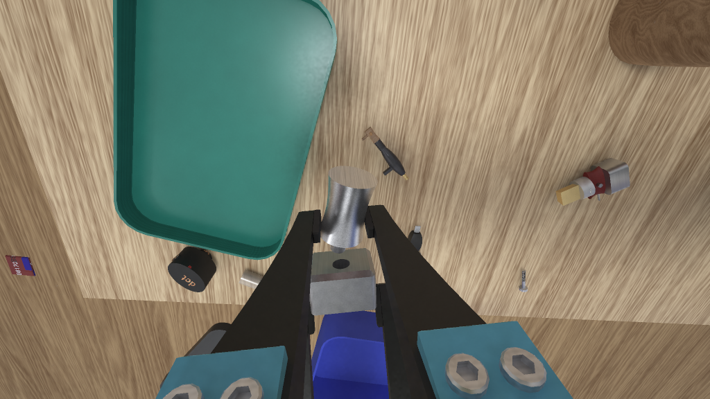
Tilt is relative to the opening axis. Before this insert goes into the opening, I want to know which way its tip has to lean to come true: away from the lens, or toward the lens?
Toward the lens
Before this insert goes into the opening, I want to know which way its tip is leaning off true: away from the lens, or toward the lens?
Away from the lens
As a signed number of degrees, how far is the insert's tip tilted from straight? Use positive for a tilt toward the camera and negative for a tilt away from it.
-11°
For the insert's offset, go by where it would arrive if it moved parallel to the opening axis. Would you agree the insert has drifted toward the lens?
No
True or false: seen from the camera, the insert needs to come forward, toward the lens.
True
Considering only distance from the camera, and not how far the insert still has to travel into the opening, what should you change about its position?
Move it closer to the camera
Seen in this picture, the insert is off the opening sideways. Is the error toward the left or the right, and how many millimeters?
Toward the left, 1 mm
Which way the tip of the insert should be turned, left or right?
It should be turned to the right.
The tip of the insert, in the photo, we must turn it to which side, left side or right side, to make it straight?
right
